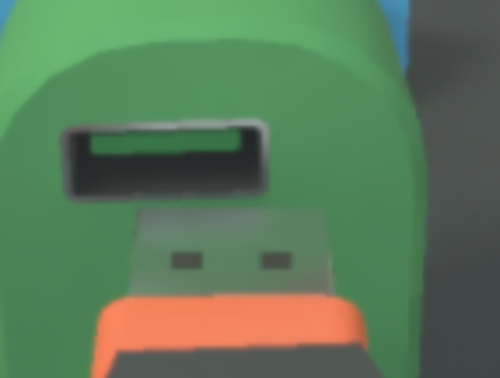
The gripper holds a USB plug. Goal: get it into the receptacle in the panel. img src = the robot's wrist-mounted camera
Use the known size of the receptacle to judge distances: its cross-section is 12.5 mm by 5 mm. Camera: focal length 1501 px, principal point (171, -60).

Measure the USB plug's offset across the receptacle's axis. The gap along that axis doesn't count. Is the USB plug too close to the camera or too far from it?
Too far
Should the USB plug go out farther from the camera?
No
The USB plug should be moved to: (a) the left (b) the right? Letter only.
a
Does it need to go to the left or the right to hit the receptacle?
left
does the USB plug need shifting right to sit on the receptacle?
no
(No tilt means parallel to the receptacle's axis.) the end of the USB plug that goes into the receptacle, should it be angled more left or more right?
left
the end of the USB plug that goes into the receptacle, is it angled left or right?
right
